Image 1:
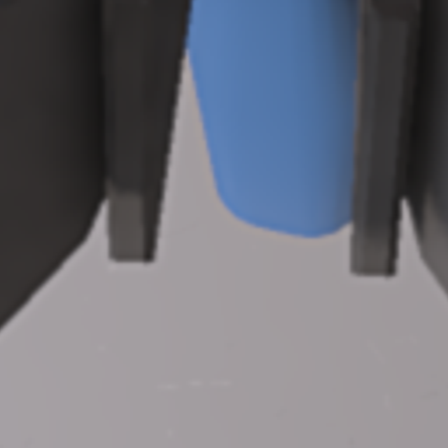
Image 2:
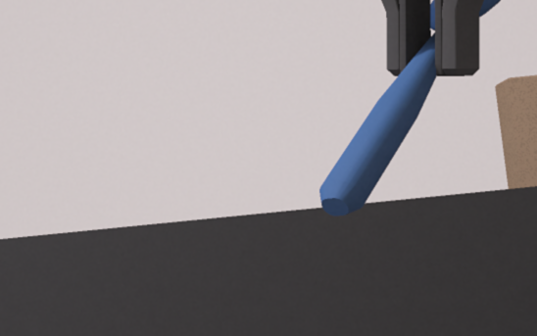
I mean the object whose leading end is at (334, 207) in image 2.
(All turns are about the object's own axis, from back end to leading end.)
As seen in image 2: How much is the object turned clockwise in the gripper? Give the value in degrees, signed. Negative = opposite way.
-10

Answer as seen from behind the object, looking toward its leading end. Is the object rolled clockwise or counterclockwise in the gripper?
Clockwise

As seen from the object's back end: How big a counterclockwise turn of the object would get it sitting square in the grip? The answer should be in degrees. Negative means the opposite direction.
10
